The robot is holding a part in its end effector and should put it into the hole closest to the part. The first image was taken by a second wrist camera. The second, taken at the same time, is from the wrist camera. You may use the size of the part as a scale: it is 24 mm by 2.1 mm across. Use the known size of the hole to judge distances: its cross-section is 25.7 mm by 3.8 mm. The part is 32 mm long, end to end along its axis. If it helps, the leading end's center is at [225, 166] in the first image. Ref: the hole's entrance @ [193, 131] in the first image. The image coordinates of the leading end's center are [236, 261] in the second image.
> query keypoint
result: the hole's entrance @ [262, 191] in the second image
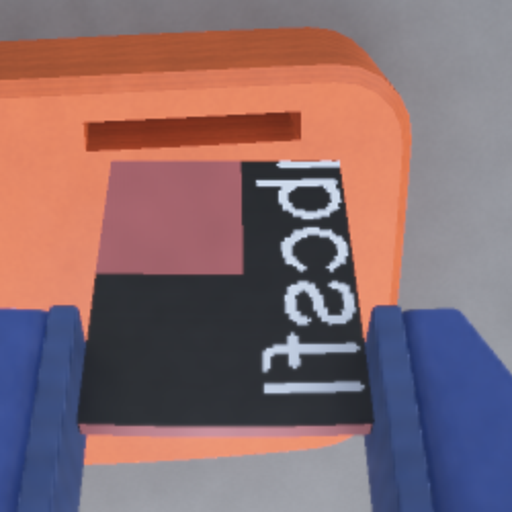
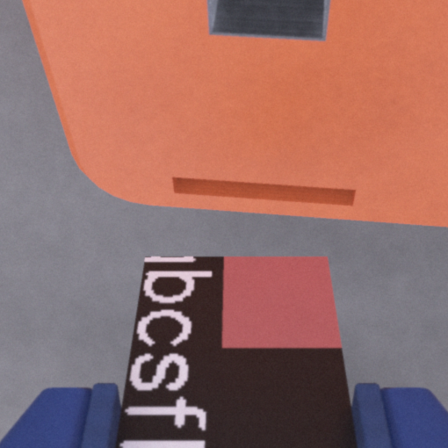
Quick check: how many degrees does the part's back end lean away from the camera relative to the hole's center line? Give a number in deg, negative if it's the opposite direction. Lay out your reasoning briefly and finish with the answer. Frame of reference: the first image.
If it were straight, the part would be seen about 26° from end-on
It's seen about 42° from end-on
Its back end leans 42 - 26 = 16° away from the camera, so its leading end points towards the camera
Final answer: 16
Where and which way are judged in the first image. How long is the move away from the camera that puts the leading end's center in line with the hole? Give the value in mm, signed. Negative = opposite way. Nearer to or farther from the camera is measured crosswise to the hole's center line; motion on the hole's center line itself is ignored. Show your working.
The first image: leading end at [225, 166], hole at [193, 131]
The second image: leading end at [236, 261], hole at [262, 191]
Let g be the gap along the axis, d the offset away from the first image's camera, and s the offset to the right in the first image
s ≈ 2.7 mm
In the first image it looks 4.2 mm out along the axis: 0.4 g + 0.92 d - 0.03 s = 4.2
In the second image it looks 9.6 mm out along the axis: 0.8 g - 0.59 d + 0.12 s = 9.6
Solving: g = 11.4 mm, d = -0.3 mm
Final answer: 0.3
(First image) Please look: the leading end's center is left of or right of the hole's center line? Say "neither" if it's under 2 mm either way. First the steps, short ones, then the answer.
Leading end at [225, 166], hole at [193, 131]
Gap along the axis ≈ 11.4 mm
Pushed straight in, it lands at [215, 125]
Its miss has a component of 23.1 px right
Scale that way ≈ 8.51 px/mm
Offset = 23.1 / 8.51 = 2.7 mm
Final answer: Right
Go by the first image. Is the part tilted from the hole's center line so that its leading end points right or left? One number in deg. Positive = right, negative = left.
8
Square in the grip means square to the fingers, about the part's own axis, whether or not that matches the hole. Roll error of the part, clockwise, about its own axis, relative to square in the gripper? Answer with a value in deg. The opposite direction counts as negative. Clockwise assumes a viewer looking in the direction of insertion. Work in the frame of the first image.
0
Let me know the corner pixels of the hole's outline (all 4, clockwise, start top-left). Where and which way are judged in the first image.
[83, 122], [301, 111], [300, 140], [85, 151]
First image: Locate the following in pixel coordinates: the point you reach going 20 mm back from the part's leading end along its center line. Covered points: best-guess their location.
[225, 317]
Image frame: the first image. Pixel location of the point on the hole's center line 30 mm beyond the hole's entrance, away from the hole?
[216, 267]
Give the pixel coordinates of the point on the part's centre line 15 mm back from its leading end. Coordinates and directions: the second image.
[236, 348]
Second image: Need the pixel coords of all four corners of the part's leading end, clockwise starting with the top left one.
[145, 255], [327, 255], [326, 267], [146, 267]
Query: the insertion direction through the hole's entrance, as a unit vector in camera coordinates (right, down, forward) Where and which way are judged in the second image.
[0.10, -0.81, 0.58]
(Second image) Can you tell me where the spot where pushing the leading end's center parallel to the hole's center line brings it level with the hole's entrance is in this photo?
[244, 193]
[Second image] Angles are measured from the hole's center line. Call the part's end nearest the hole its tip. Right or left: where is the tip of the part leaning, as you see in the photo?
left
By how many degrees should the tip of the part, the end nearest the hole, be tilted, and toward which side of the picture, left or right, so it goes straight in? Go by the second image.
5° to the right
